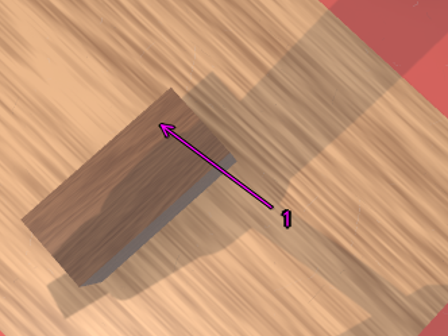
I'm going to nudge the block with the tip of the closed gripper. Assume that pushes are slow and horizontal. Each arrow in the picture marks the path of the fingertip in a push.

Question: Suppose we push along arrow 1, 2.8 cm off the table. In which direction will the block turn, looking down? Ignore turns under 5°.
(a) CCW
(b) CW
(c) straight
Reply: a
